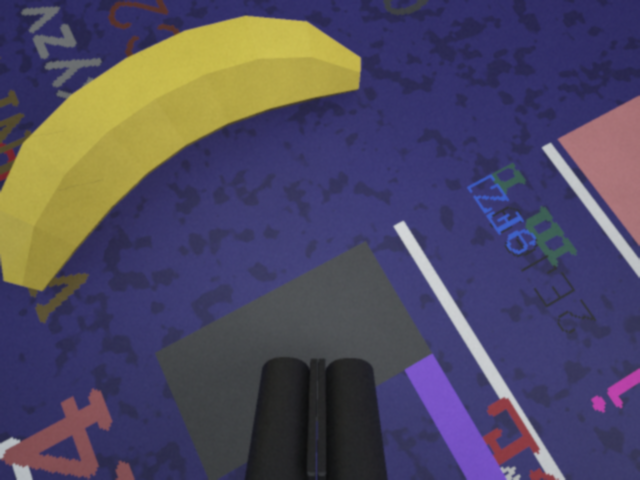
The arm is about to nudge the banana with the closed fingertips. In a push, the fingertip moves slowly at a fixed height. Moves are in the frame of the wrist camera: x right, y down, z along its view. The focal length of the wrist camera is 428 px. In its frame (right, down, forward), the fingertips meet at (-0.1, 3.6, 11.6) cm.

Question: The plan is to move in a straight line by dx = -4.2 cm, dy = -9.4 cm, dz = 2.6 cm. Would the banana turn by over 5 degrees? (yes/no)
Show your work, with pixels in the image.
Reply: The push goes from (317, 372) to (192, 63).
In the image, it goes mostly up.
The center of mass is at (168, 120).
The push's line passes right of the center of mass.
Pushing up, right of the center of mass, turns it counterclockwise.
Answer: yes
